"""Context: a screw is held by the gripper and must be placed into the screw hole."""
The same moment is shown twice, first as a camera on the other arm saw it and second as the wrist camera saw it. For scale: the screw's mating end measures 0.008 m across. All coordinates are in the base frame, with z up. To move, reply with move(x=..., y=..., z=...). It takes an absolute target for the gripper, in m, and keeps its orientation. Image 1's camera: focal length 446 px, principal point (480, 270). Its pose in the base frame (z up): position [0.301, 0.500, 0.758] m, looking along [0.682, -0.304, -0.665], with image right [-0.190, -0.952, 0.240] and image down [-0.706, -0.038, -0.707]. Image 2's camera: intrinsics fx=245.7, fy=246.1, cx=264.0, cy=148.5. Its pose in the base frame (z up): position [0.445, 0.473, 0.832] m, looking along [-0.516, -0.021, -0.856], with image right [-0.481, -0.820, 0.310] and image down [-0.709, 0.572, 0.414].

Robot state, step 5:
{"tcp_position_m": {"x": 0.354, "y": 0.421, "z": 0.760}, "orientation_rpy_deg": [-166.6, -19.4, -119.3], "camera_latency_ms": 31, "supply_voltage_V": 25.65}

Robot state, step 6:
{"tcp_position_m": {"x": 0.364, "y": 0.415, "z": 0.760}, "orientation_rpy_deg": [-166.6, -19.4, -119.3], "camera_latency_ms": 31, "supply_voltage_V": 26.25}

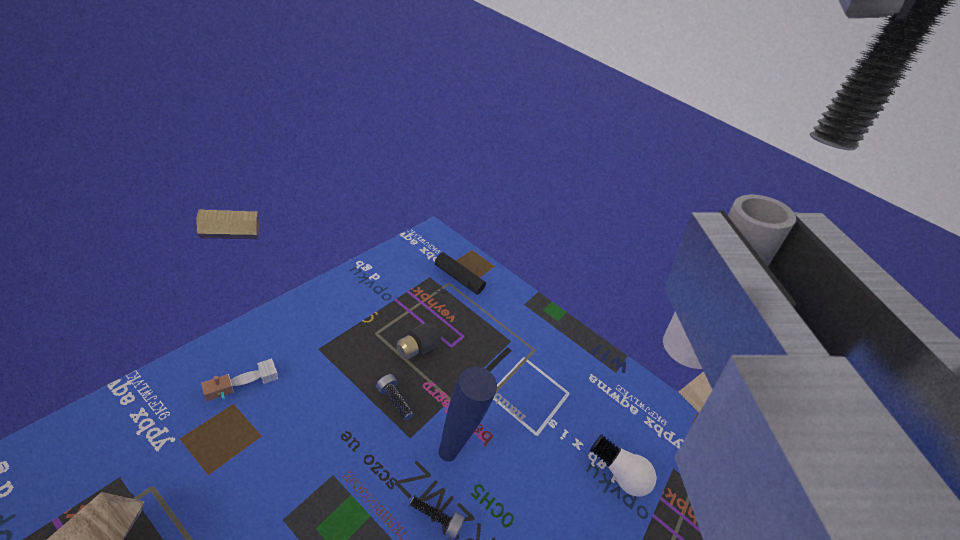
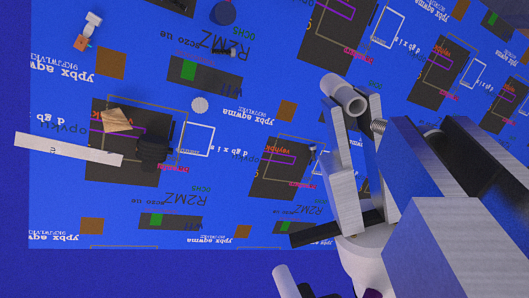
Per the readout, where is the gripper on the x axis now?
0.364

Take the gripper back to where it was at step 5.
move(x=0.354, y=0.421, z=0.760)

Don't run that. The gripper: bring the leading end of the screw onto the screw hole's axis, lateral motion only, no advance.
move(x=0.368, y=0.417, z=0.759)
